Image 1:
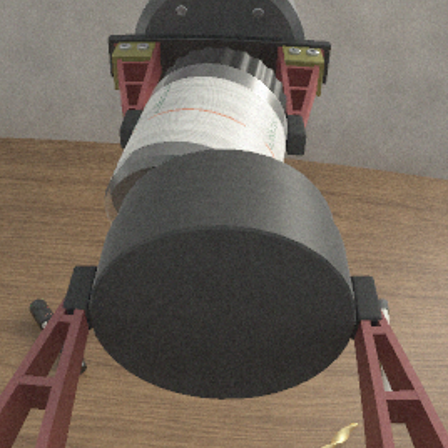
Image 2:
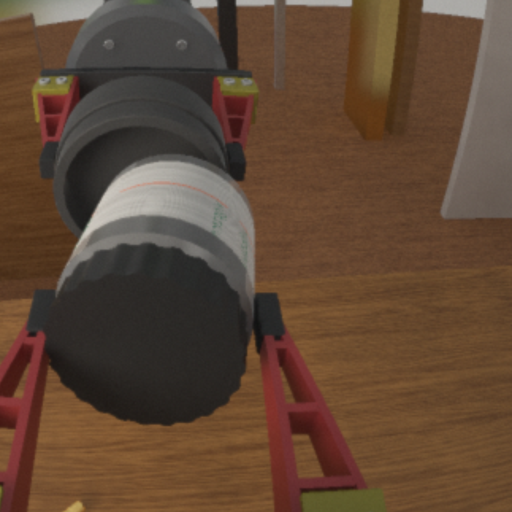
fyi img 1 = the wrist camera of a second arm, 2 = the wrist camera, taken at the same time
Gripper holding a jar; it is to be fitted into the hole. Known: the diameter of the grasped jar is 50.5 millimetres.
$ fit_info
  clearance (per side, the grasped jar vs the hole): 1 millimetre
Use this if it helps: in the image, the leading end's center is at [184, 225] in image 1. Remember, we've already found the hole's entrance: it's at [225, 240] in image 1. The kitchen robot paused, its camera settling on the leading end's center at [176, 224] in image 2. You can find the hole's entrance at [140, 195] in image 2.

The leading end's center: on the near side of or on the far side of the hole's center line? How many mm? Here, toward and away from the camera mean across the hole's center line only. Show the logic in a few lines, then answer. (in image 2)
Image 2: leading end at [176, 224], hole at [140, 195]
Image 1: leading end at [184, 225], hole at [225, 240]
Let g be the gap along the axis, d the offset away from image 2's camera, and s the offset to the right in image 2
s ≈ 11.9 mm
In image 2 it looks 8.6 mm out along the axis: 0.56 g + 0.83 d - 0.05 s = 8.6
In image 1 it looks 4.1 mm out along the axis: 0.67 g - 0.75 d + 0.01 s = 4.1
Solving: g = 10.5 mm, d = 4.0 mm
Answer: far side, 4.0 mm
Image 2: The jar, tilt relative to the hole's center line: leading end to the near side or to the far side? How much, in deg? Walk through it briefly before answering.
Leading end at [176, 224]
50 mm back along its center line: [151, 321]
If it were straight, that would be at [180, 342]
The difference has a component of 17.3 px to the near side
At about 2.61 px/mm, that's 17.3 / 2.61 = 6.6 mm
Its back end leans asin(6.6 / 50) = 8° that way, so its leading end points to the far side
Answer: far side, 8 degrees
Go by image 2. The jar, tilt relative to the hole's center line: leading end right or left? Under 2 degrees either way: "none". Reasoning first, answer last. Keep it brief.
Leading end at [176, 224]
50 mm back along its center line: [151, 321]
If it were straight, that would be at [180, 342]
The difference has a component of 29.4 px left
At about 3.95 px/mm, that's 29.4 / 3.95 = 7.4 mm
Its back end leans asin(7.4 / 50) = 9° that way, so its leading end points right
Answer: right
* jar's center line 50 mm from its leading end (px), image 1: [216, 123]
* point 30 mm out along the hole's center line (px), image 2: [137, 253]
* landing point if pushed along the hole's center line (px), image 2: [176, 205]
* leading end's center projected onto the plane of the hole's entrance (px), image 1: [181, 249]
